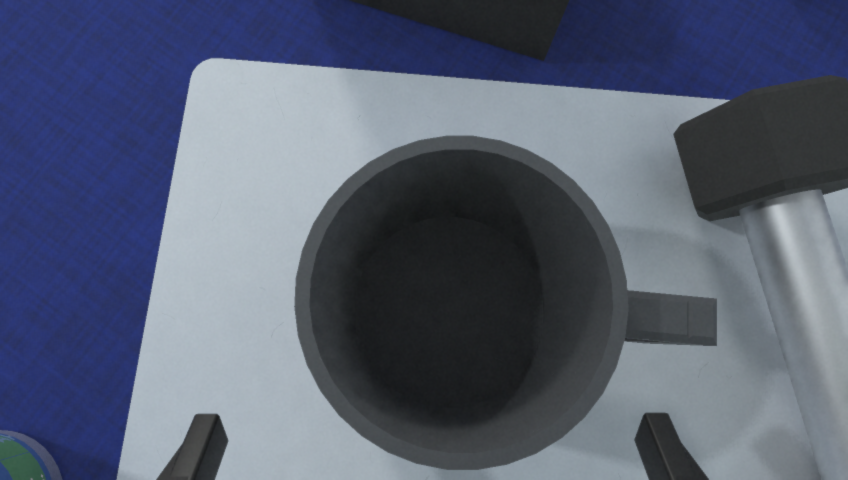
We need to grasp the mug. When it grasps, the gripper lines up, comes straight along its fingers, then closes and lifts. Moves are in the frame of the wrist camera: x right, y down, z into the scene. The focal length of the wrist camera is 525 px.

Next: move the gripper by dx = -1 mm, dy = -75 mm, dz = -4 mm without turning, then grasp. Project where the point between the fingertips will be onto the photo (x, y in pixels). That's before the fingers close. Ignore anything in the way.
(425, 110)

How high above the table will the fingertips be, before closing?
84 mm

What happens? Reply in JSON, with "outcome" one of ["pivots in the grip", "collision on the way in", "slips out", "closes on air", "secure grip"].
{"outcome": "closes on air"}

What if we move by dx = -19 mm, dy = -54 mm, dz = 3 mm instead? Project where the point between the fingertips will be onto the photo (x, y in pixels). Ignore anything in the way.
(352, 202)

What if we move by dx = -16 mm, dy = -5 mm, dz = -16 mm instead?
(358, 430)

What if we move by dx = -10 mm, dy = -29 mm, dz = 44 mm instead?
(399, 288)

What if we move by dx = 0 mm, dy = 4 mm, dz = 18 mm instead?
(429, 417)

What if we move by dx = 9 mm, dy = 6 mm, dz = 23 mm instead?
(462, 420)

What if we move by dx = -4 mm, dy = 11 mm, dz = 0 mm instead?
(413, 474)
